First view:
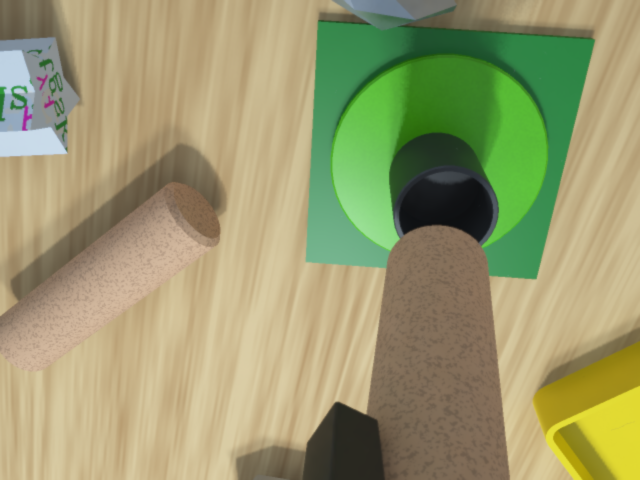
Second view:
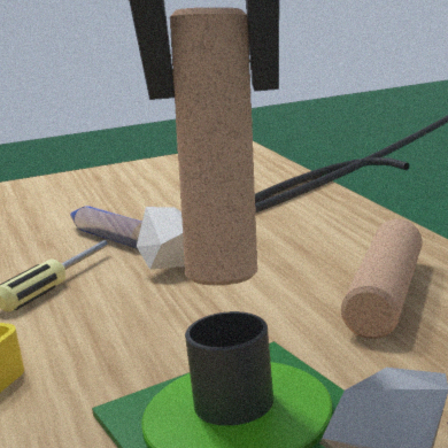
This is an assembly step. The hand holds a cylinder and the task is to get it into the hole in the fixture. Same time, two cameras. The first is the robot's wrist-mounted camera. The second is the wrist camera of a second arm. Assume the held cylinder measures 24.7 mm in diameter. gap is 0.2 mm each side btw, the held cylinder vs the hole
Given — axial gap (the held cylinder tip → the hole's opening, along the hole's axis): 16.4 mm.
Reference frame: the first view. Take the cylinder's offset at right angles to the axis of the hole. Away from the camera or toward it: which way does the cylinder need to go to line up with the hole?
toward
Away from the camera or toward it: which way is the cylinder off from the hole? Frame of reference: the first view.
away
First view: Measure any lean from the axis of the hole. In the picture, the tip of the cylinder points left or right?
right
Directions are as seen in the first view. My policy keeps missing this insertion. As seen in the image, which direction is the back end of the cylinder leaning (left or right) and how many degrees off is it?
Left, 8 degrees
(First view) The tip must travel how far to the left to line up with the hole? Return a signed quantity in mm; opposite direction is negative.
-5.3
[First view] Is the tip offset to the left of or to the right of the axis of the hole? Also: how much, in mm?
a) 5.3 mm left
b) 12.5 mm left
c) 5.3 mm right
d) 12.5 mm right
a
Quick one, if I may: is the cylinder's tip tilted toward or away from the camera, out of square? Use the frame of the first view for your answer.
Toward
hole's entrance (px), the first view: (445, 215)
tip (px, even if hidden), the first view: (436, 263)
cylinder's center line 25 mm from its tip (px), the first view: (435, 327)
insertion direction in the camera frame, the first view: [0.06, -0.45, 0.89]
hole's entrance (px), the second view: (226, 329)
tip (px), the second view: (221, 277)
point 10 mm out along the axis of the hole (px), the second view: (223, 302)
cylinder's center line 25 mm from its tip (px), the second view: (218, 205)
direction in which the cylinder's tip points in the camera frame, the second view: [0.02, 0.98, 0.22]
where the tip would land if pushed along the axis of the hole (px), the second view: (226, 320)
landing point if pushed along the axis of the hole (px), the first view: (430, 234)
